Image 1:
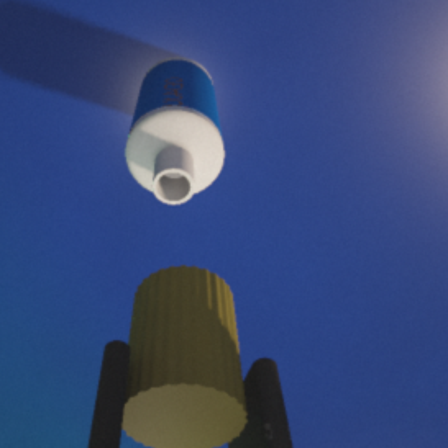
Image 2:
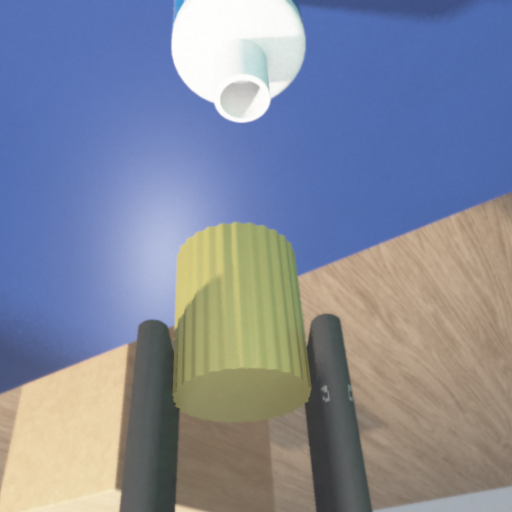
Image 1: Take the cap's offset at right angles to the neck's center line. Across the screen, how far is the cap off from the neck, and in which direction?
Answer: 2.9 mm to the right
